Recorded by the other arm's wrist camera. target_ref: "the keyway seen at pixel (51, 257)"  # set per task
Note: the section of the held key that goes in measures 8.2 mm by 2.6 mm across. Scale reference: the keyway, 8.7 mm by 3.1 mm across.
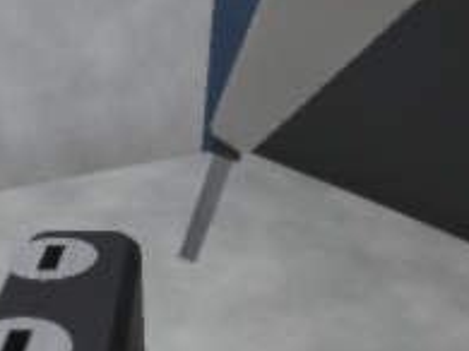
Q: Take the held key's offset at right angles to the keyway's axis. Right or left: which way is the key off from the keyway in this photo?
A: It's off to the right.
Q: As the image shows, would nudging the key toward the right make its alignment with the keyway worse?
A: Yes
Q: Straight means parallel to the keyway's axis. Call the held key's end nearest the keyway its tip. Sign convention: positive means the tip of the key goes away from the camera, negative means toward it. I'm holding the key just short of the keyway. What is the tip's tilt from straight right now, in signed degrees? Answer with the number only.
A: 15
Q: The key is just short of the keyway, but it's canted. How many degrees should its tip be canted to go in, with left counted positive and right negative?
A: -14°
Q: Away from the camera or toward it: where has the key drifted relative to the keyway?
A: Toward it
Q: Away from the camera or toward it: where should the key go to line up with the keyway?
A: Away from it
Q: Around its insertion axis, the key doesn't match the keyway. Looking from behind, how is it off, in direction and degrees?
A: Clockwise by 10°
